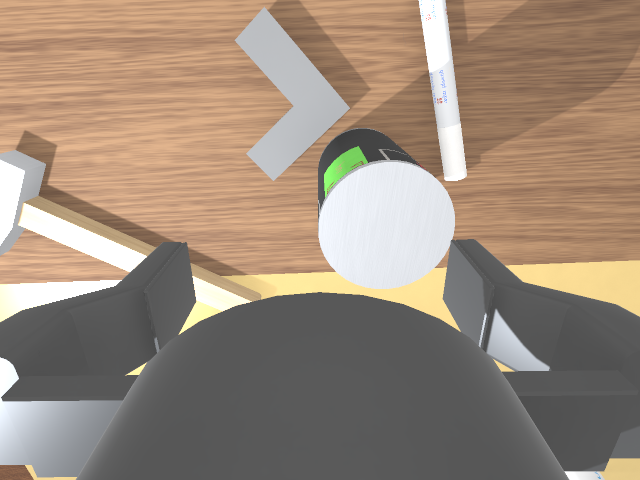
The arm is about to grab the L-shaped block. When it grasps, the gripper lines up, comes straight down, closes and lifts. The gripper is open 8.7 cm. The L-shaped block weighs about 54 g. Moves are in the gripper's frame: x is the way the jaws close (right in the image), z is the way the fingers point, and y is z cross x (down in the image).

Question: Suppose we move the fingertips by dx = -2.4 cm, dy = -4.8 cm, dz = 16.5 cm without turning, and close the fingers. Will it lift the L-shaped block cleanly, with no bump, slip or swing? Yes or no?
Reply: No

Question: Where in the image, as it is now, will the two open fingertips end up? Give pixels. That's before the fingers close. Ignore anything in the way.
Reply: (219, 98) and (345, 97)

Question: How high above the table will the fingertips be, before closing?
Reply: 1.2 cm
